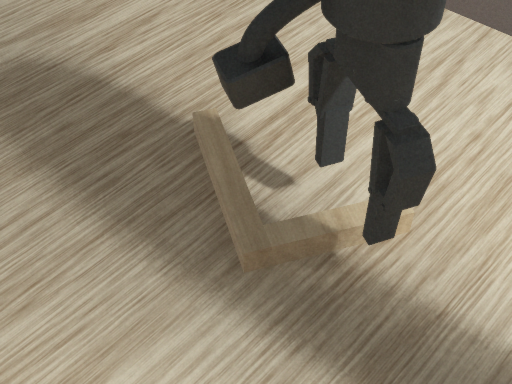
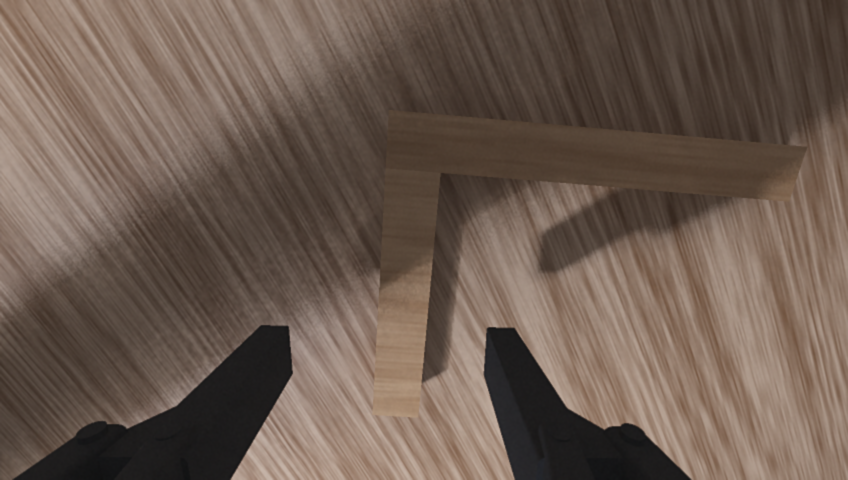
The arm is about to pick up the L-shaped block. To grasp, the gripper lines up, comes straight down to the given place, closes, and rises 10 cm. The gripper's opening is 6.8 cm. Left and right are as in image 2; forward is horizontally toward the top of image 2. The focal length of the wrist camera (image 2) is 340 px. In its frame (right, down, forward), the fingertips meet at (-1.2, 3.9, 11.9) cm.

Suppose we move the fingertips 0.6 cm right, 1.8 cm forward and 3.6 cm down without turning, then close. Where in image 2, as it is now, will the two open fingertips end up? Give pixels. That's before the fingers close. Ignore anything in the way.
(332, 268) and (485, 270)

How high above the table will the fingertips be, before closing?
1.4 cm

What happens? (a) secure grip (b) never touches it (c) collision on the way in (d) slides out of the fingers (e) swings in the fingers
a

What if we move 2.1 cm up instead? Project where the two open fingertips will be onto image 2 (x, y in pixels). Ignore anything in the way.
(263, 392) and (498, 393)

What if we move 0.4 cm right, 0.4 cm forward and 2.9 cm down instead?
(323, 306) and (481, 307)

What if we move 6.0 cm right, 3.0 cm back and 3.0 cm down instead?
(451, 372) and (599, 373)

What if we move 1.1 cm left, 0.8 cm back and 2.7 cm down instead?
(289, 331) and (446, 333)

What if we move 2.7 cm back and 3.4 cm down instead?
(322, 363) and (468, 364)

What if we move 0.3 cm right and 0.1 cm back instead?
(300, 353) and (493, 355)

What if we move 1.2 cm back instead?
(294, 380) and (483, 381)
